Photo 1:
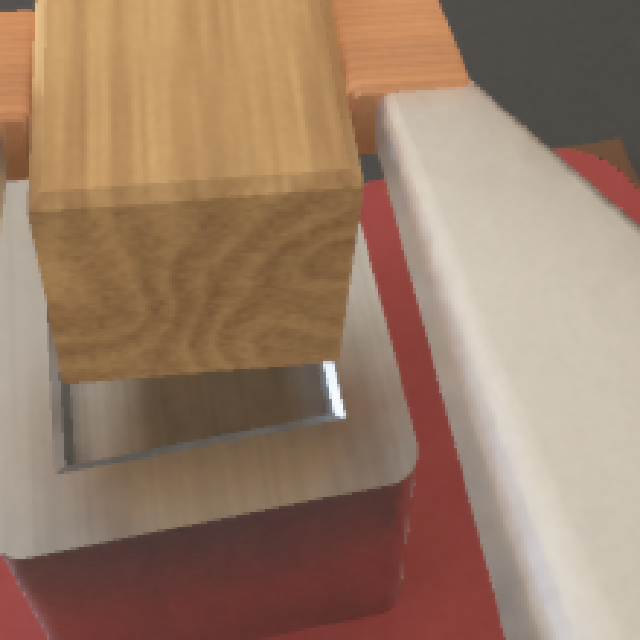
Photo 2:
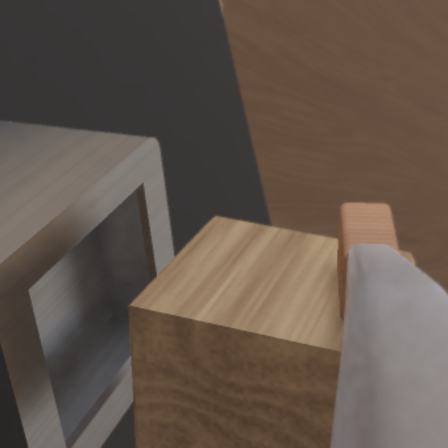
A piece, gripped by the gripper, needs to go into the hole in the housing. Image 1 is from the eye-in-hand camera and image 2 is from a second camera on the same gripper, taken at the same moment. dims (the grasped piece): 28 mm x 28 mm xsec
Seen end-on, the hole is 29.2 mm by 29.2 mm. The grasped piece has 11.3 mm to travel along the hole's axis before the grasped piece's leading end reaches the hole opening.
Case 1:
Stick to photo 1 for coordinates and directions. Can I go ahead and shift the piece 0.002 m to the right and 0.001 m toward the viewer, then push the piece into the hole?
Not yet. That move goes the wrong way. Tilt the piece's rear end 3° to the left, pivoting on its leading end. Roll it 4° anticlockwise, as seen from its rear end. Move the piece 0.002 m to the left and 0.001 m toward the viewer. Then guide it straight in.
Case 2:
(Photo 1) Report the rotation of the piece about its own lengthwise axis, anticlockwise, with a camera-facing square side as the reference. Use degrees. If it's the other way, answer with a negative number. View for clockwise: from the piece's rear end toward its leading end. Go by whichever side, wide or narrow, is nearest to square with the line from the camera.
2
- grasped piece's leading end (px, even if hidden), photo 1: [192, 241]
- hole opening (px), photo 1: [181, 297]
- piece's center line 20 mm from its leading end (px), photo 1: [189, 145]
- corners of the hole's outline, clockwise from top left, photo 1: [49, 199], [280, 158], [334, 409], [63, 462]
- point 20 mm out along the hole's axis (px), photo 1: [166, 212]
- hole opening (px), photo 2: [107, 309]
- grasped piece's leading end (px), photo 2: [173, 328]
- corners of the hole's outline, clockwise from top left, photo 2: [34, 291], [141, 190], [161, 323], [70, 443]
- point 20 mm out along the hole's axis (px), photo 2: [219, 328]
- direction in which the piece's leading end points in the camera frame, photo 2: [-0.97, -0.15, 0.20]
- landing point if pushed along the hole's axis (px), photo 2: [112, 317]
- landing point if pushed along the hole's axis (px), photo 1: [199, 287]
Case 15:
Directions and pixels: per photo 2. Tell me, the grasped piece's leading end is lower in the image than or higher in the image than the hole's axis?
lower
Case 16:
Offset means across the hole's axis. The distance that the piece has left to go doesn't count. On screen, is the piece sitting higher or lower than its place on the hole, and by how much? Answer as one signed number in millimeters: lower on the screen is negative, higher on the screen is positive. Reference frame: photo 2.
-1 mm
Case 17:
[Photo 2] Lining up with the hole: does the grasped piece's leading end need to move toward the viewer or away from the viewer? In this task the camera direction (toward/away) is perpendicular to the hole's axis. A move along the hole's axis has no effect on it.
toward
